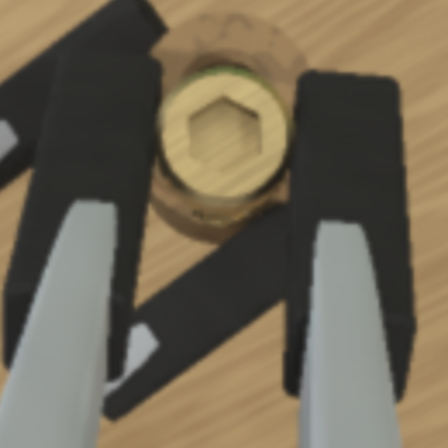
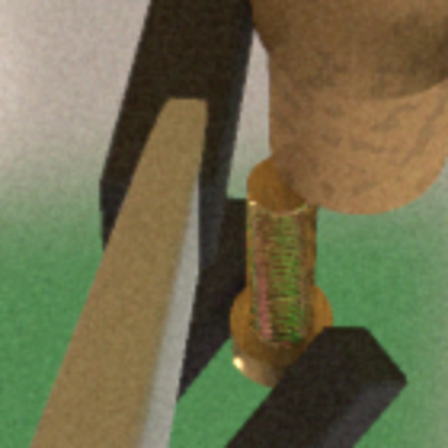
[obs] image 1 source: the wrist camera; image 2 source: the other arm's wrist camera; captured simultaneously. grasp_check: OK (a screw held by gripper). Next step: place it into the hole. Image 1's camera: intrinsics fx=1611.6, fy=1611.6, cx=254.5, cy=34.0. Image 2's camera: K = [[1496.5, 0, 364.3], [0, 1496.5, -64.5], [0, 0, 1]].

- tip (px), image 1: (219, 190)
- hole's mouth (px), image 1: (226, 98)
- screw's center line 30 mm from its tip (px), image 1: (223, 146)
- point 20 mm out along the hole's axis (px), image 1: (229, 60)
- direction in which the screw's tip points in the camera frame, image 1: [-0.03, 0.23, 0.97]
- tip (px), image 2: (281, 183)
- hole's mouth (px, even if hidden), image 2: (358, 137)
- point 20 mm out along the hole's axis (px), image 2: (352, 234)
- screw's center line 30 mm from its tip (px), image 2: (281, 321)
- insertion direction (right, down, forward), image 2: [0.04, -0.68, -0.73]
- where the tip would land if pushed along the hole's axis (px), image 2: (281, 181)
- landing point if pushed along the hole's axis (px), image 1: (219, 190)
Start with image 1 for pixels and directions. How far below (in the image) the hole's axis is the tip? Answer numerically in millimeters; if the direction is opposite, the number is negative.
10.2
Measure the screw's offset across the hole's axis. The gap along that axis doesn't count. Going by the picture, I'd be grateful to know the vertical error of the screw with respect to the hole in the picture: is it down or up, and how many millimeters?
Down, 10.2 mm
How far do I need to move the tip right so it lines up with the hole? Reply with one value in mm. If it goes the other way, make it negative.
0.7
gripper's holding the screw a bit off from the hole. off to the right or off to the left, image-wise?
to the left
